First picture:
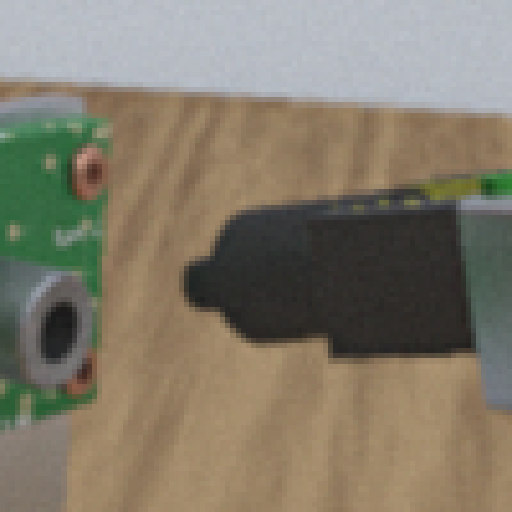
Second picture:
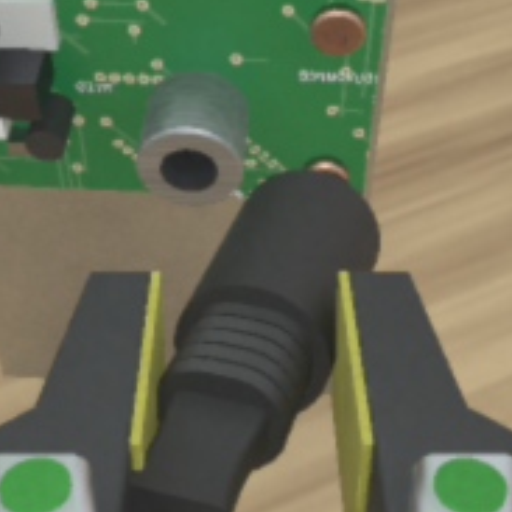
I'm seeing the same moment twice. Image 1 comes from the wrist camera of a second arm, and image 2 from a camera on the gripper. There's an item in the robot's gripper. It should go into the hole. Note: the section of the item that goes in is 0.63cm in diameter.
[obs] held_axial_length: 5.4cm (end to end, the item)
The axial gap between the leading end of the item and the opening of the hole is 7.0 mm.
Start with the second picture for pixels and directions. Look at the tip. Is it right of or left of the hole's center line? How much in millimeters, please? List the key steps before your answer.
Tip at x=328, y=195, hole at x=189, y=170
Gap along the axis ≈ 7.0 mm
Pushed straight in, it lands at x=328, y=153
Its miss has a component of 137.7 px right
Scale that way ≈ 8.32 px/mm
Offset = 137.7 / 8.32 = 16.6 mm
So: Right, 16.6 mm

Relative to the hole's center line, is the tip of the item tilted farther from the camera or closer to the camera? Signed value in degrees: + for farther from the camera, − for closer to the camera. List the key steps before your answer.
If it were straight, the item would be seen about 45° from end-on
It's seen about 28° from end-on
Its back end leans 45 - 28 = 17° closer to the camera, so its tip points farther from the camera
So: 17

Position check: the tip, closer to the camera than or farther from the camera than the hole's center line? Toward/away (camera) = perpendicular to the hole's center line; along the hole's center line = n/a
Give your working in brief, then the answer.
The second picture: tip at x=328, y=195, hole at x=189, y=170
The first picture: tip at x=201, y=285, hole at x=59, y=332
Let g be the gap along the axis, d the offset away from the second picture's camera, and s the offset to the right in the second picture
s ≈ 16.6 mm
In the second picture it looks 0.4 mm out along the axis: 0.7 g + 0.71 d - 0.07 s = 0.4
In the first picture it looks -9.2 mm across the axis (down is positive): 0.96 d - 0.29 s = -9.2
Solving: g = 6.9 mm, d = -4.6 mm
So: Closer

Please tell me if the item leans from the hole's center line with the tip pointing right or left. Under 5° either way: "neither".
Right
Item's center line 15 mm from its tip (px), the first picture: x=291, y=272
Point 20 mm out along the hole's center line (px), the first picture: x=208, y=371
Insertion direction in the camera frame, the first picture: [-0.78, -0.17, 0.60]
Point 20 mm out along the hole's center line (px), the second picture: x=170, y=297
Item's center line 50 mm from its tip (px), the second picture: x=188, y=483
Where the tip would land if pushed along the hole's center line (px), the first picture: x=151, y=273

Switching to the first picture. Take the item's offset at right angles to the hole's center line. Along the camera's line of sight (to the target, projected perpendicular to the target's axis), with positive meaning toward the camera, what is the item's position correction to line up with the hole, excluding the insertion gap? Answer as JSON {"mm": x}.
{"mm": 14.7}

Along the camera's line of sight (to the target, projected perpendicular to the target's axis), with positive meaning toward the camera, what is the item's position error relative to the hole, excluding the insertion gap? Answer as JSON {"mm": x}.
{"mm": -14.7}
